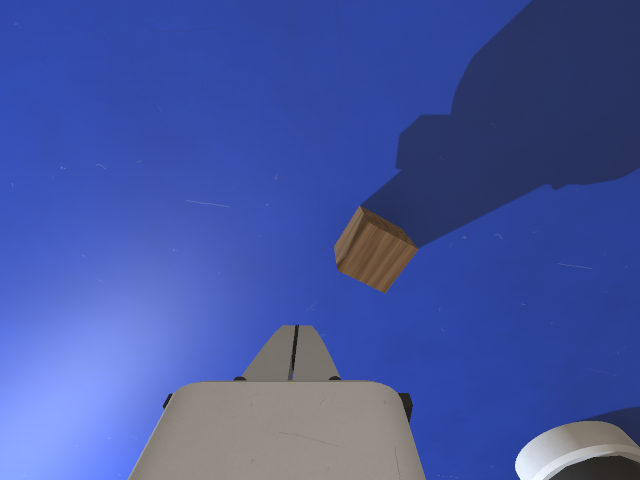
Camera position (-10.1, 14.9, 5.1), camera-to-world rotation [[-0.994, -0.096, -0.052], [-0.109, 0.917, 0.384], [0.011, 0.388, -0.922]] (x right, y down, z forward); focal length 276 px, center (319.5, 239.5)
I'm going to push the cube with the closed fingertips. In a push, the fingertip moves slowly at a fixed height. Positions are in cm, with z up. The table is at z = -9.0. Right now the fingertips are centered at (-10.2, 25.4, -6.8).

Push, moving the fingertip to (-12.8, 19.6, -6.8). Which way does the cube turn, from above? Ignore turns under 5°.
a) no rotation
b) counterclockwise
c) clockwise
c

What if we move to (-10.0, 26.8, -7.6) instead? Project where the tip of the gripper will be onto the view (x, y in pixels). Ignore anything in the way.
(293, 339)

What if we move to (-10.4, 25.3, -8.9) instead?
(303, 306)
